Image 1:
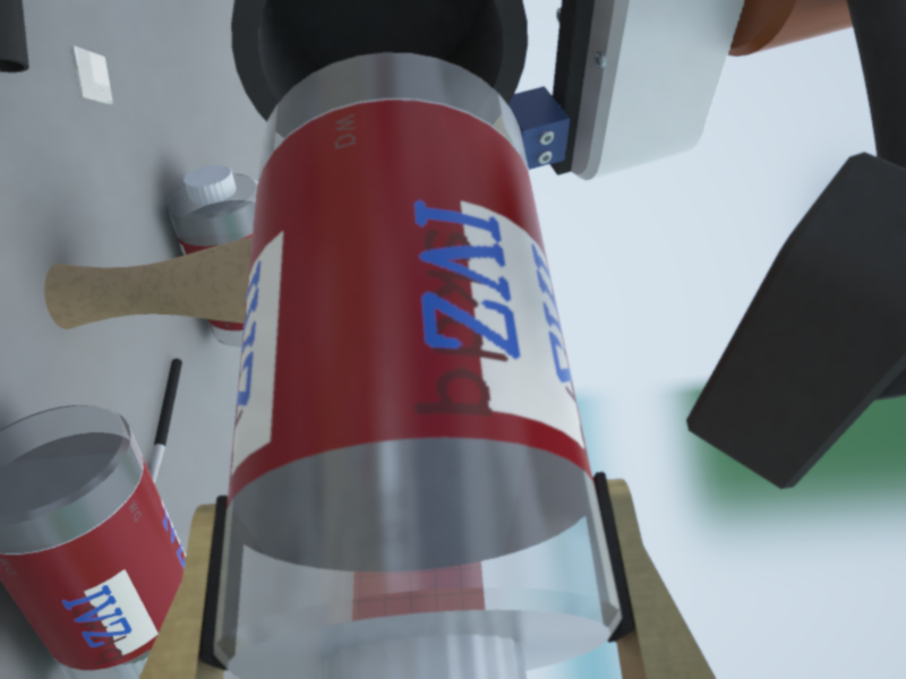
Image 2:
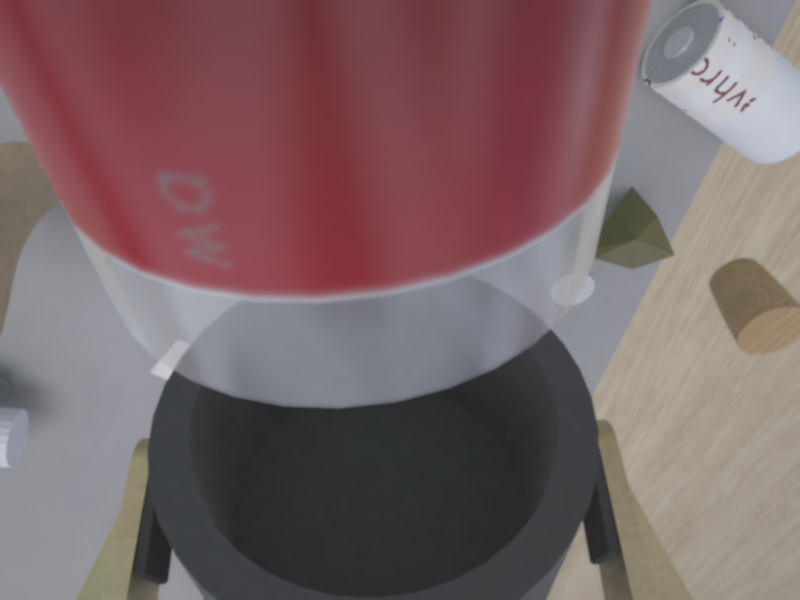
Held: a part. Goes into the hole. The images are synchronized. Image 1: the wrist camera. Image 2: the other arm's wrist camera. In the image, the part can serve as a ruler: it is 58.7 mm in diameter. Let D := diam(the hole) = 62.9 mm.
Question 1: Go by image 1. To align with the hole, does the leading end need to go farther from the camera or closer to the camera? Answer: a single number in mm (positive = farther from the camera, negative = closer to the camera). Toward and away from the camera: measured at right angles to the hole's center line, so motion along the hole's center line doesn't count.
-1
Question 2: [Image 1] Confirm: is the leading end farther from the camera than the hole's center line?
Yes
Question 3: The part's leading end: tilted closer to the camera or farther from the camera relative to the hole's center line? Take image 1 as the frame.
Closer
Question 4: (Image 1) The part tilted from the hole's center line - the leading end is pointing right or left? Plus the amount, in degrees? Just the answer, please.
Right, 2°
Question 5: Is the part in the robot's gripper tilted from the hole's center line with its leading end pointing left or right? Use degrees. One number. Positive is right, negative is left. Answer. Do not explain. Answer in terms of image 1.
+2
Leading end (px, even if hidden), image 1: (394, 162)
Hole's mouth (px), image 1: (383, 57)
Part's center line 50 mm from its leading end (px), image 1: (404, 344)
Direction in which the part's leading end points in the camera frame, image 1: [-0.09, -0.83, 0.55]
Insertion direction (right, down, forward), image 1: [-0.11, -0.80, 0.58]
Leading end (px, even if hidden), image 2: (354, 226)
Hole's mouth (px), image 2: (374, 407)
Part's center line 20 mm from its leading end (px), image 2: (335, 74)
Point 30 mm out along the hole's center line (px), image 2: (366, 283)
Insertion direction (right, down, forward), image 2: [0.01, 0.69, 0.72]
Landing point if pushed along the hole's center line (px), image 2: (368, 407)
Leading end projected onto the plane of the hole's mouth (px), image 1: (383, 60)
